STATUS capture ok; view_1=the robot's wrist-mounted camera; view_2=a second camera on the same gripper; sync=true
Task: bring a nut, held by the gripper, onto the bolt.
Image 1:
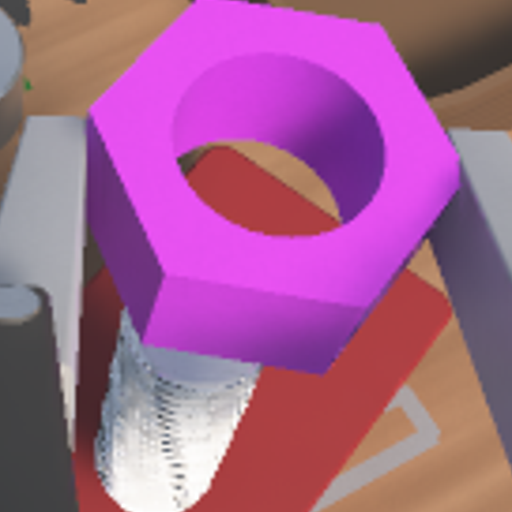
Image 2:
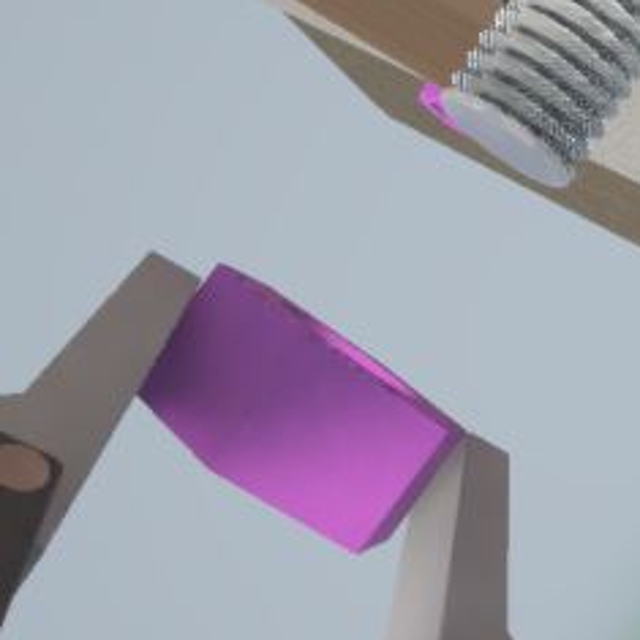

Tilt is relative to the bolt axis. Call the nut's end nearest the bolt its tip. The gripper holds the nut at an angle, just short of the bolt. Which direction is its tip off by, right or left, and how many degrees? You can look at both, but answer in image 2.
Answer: Right, 2 degrees
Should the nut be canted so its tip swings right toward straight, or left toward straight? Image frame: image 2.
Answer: Left
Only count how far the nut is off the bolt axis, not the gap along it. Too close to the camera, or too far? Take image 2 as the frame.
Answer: Too close.
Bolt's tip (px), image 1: (200, 315)
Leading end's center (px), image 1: (245, 222)
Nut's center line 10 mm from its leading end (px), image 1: (264, 177)
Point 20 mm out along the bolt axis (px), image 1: (222, 249)
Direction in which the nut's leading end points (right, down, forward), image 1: [-0.08, 0.50, 0.86]
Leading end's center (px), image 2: (352, 352)
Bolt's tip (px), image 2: (501, 144)
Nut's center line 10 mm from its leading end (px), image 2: (301, 419)
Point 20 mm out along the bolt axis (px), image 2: (411, 275)
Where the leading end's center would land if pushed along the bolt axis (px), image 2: (500, 139)
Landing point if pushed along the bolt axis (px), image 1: (207, 332)
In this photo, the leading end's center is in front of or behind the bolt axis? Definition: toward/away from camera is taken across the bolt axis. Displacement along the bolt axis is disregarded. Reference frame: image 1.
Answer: In front
